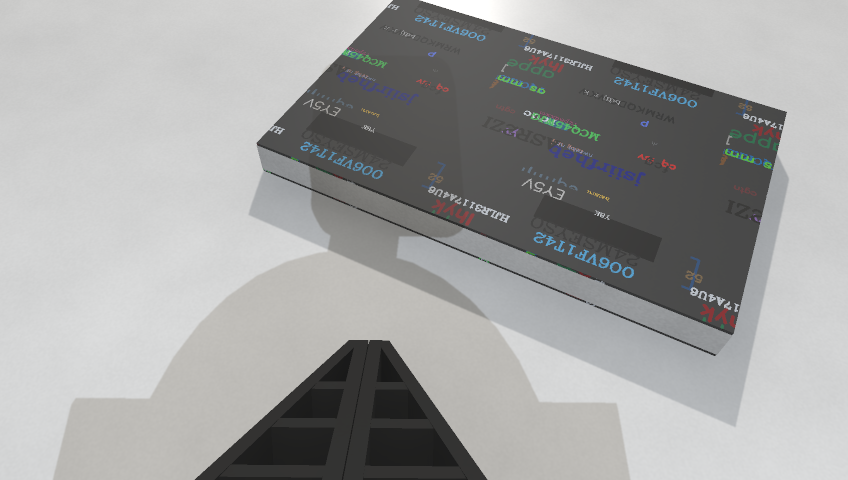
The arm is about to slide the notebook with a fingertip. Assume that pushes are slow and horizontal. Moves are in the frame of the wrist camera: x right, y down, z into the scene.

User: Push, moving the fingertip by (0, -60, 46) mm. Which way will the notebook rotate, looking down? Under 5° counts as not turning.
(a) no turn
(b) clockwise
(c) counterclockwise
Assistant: b

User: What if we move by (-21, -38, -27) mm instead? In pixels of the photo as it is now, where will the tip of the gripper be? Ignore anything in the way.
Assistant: (242, 184)
